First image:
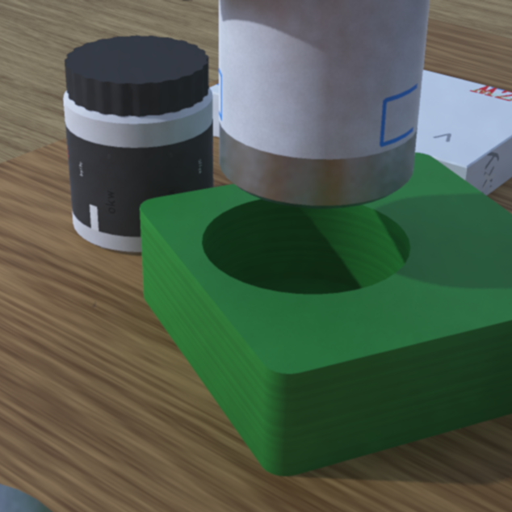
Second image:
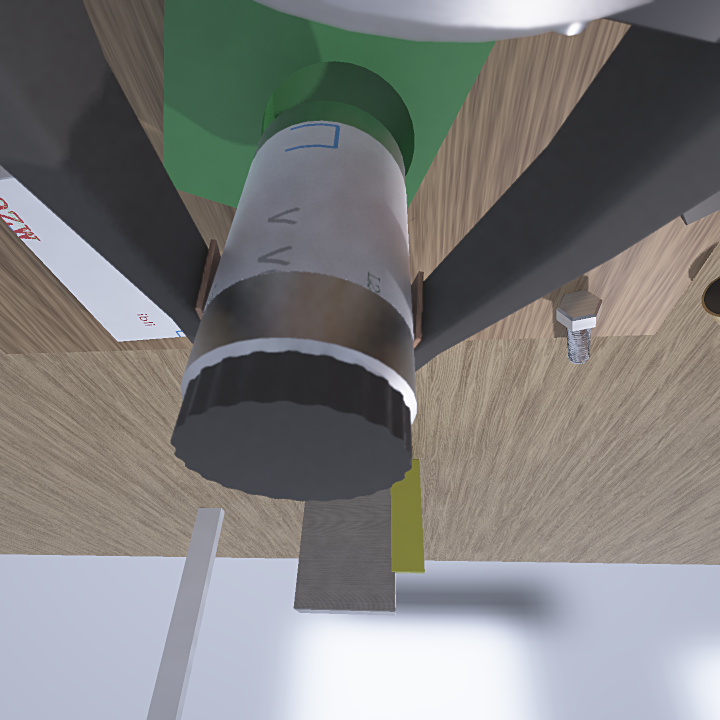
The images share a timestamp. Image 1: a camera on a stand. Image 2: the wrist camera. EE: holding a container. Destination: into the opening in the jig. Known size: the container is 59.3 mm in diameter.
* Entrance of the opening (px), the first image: (305, 241)

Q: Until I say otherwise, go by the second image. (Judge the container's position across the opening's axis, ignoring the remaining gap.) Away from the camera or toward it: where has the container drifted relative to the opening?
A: Toward it

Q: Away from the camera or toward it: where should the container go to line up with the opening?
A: Away from it
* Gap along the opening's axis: 25.4 mm
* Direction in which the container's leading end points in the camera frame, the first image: [-0.02, 0.85, 0.53]

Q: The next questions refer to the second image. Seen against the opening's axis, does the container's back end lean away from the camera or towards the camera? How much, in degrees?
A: 0 degrees
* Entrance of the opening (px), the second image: (338, 147)
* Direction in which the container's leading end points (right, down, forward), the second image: [0.03, -0.81, 0.59]
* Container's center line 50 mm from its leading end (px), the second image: (319, 261)
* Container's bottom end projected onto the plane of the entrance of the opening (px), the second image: (334, 143)
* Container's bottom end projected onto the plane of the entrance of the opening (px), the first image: (312, 241)
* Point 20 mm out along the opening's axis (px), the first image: (308, 183)
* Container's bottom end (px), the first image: (315, 168)
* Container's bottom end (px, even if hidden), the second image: (330, 177)
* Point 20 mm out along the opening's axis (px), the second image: (335, 172)

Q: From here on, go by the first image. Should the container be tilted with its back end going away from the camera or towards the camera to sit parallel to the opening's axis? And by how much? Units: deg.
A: 0 degrees
